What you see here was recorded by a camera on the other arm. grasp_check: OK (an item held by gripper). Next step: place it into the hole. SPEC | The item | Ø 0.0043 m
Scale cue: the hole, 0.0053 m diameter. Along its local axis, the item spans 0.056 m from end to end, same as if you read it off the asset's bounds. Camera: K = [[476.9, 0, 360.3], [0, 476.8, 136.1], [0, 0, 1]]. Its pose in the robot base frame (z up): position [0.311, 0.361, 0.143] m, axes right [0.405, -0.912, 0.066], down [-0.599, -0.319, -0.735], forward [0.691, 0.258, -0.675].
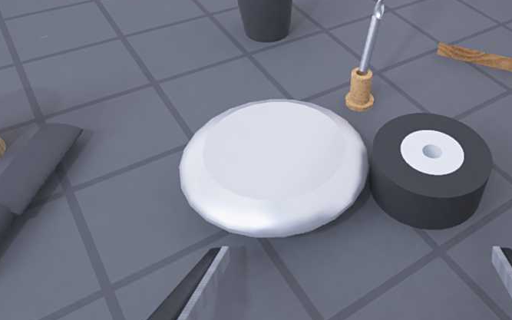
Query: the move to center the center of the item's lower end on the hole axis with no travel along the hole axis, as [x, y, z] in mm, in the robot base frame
[-0.2, 0.4, 0.0]

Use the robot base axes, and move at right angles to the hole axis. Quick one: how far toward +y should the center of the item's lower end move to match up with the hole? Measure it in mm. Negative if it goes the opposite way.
0.4

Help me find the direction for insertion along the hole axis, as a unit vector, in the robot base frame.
[0.00, 0.00, -1.00]

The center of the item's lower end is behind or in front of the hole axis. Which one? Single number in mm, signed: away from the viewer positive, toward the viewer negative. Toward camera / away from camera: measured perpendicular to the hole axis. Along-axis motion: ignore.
0.1

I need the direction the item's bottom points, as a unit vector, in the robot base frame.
[-0.36, 0.04, -0.93]

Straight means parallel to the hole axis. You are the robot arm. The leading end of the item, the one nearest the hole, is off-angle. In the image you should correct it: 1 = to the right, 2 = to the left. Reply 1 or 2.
1

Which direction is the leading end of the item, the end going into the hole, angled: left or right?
left

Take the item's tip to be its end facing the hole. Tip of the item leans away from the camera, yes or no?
No

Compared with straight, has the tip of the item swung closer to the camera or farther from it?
closer

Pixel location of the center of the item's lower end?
(363, 71)

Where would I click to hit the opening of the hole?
(361, 72)

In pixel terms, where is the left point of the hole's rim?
(356, 72)

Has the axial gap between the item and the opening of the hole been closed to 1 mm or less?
Yes

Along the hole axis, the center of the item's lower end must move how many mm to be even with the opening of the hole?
0.8 mm

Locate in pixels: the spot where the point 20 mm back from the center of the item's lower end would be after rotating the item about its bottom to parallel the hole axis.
(366, 32)

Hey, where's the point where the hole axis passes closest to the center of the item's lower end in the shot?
(362, 71)

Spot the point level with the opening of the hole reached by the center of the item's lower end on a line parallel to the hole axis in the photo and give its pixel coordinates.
(362, 72)

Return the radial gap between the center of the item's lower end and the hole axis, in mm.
0.4
